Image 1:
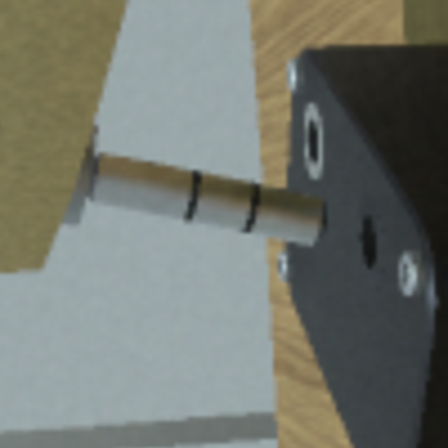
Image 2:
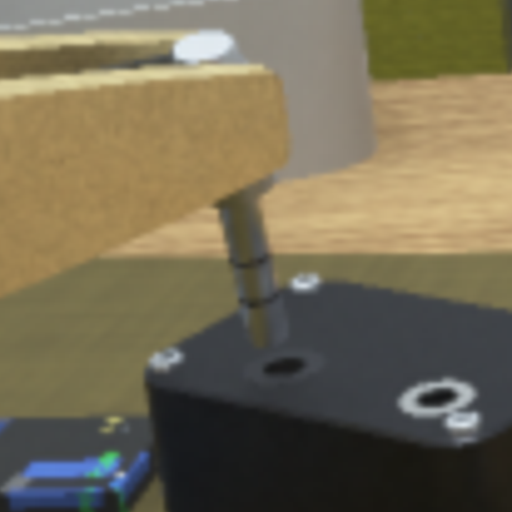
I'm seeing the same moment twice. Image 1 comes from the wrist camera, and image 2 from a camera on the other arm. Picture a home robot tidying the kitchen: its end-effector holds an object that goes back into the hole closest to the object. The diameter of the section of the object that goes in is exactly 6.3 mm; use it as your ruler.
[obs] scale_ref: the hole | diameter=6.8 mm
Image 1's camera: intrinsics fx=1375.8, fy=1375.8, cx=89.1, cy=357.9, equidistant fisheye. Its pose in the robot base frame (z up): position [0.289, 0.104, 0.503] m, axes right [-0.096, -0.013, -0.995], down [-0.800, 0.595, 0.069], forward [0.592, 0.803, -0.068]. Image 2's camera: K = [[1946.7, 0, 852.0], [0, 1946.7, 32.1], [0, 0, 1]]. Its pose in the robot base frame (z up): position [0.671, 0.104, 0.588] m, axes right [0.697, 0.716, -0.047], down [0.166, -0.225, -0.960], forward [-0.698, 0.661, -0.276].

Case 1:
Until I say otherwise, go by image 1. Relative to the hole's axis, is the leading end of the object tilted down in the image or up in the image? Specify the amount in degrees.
Down, 14°

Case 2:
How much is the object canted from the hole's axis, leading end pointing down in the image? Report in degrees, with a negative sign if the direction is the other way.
14

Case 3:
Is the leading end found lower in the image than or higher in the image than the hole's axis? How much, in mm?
Higher, 2.8 mm

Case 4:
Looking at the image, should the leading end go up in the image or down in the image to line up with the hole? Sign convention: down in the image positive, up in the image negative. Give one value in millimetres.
2.8

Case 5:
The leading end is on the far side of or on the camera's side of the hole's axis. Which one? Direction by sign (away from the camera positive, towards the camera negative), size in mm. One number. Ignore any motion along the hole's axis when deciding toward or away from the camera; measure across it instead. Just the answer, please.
-0.9

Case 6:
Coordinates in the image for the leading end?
(322, 222)

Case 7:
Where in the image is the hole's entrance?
(369, 242)

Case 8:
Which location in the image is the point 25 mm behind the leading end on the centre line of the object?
(127, 183)

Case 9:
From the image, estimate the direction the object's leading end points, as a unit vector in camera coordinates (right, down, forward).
[0.98, 0.18, 0.08]

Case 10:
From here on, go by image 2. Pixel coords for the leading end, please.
(269, 339)

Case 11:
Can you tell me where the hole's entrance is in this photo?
(284, 367)

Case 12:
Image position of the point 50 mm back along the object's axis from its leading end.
(207, 69)

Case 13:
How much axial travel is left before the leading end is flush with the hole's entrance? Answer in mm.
6.2 mm

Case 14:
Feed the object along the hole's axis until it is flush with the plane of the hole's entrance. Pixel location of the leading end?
(274, 375)

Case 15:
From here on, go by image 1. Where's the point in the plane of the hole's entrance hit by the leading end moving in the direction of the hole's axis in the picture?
(370, 219)

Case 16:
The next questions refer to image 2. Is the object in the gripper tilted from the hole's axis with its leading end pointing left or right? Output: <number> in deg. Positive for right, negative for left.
4

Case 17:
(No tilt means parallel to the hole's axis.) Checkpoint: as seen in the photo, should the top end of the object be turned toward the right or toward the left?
right
